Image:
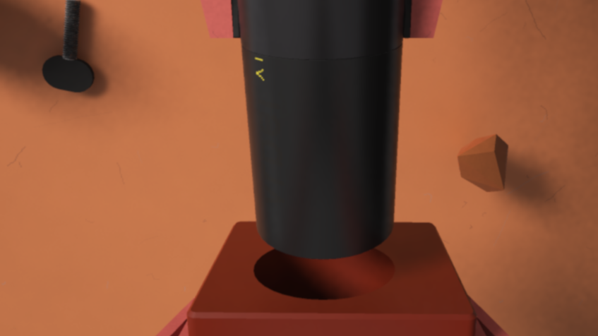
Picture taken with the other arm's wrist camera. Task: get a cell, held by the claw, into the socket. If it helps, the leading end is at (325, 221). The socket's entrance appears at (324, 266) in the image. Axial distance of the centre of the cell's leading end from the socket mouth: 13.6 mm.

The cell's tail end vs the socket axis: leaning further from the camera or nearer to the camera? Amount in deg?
11° nearer

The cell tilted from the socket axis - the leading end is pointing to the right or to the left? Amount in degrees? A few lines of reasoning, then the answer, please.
Leading end at (325, 221)
30 mm back along its center line: (323, 102)
If it were straight, that would be at (324, 96)
The difference has a component of 1.6 px to the left
At about 4.53 px/mm, that's 1.6 / 4.53 = 0.4 mm
Its tail end leans asin(0.4 / 30) = 1° that way, so its leading end points to the right
Answer: 1° right

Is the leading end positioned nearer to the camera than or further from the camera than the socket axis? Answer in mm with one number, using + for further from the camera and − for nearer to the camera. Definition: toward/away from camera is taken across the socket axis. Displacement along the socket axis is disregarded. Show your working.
Leading end at (325, 221), socket at (324, 266)
Gap along the axis ≈ 13.6 mm
Pushed straight in, it lands at (325, 272)
Its miss has a component of 6.9 px nearer to the camera
Scale that way ≈ 1.7 px/mm
Offset = 6.9 / 1.7 = 4.1 mm
Answer: -4.1

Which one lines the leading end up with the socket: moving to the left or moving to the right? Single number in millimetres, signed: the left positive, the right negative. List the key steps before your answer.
Leading end at (325, 221), socket at (324, 266)
Gap along the axis ≈ 13.6 mm
Pushed straight in, it lands at (325, 272)
Its miss has a component of 1.1 px to the right
Scale that way ≈ 3.97 px/mm
Offset = 1.1 / 3.97 = 0.3 mm
Answer: 0.3

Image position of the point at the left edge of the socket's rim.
(254, 266)

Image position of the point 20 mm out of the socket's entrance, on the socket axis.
(324, 191)

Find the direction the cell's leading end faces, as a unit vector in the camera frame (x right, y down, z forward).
[0.01, 0.89, 0.46]

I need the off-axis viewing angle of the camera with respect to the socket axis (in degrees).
65

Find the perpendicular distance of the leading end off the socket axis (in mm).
4.1
